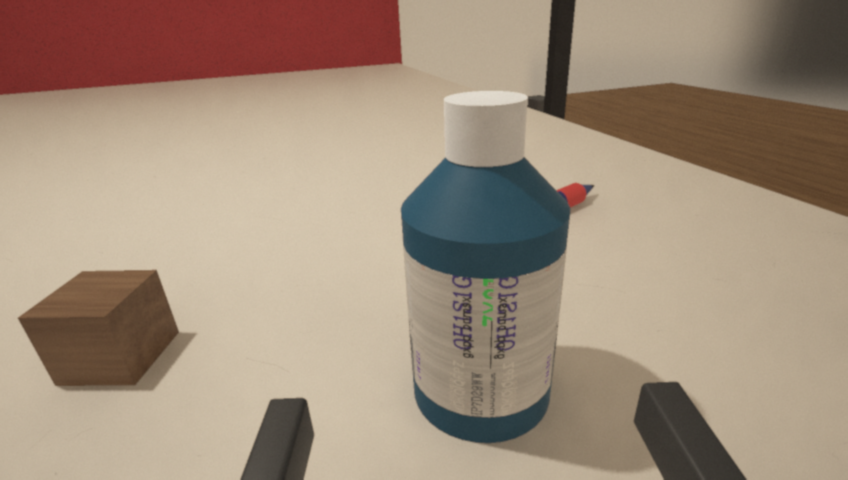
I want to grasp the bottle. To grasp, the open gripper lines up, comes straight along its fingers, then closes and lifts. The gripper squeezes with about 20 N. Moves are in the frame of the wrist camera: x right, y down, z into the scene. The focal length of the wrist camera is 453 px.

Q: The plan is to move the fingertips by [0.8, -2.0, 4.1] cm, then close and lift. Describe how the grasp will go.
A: It slips out as the fingers close.
